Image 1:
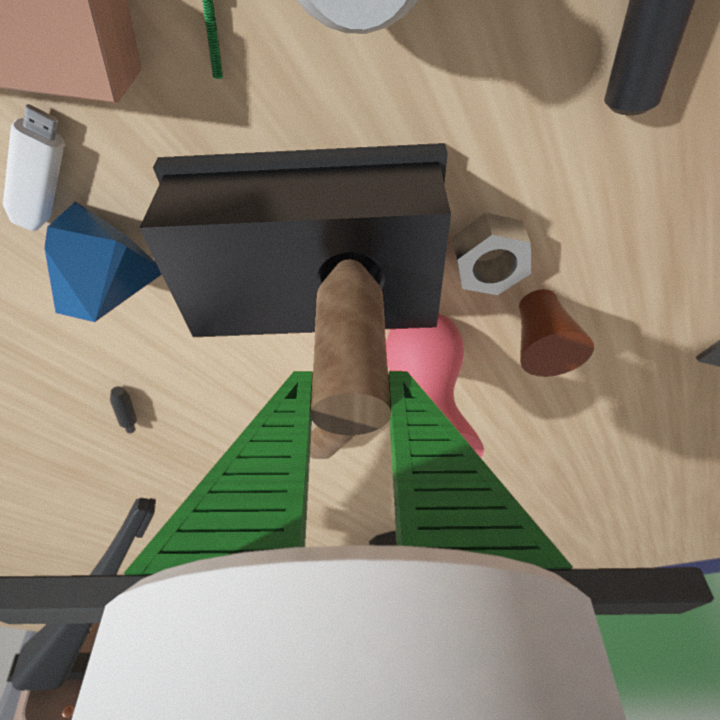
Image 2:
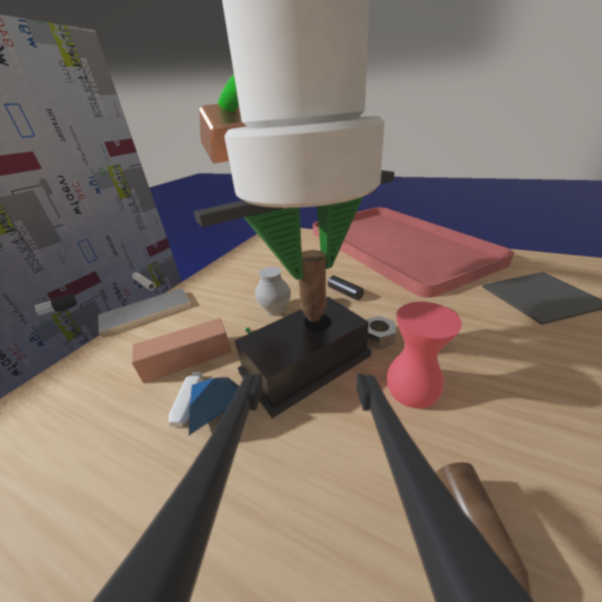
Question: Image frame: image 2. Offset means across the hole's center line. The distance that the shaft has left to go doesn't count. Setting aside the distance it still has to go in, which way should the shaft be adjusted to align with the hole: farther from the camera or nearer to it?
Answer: Nearer

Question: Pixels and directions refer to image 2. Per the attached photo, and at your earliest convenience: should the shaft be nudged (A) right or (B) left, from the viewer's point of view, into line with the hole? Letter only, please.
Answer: A

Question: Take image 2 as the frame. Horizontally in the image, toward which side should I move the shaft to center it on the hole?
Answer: The right.

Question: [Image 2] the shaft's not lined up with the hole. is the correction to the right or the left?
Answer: to the right
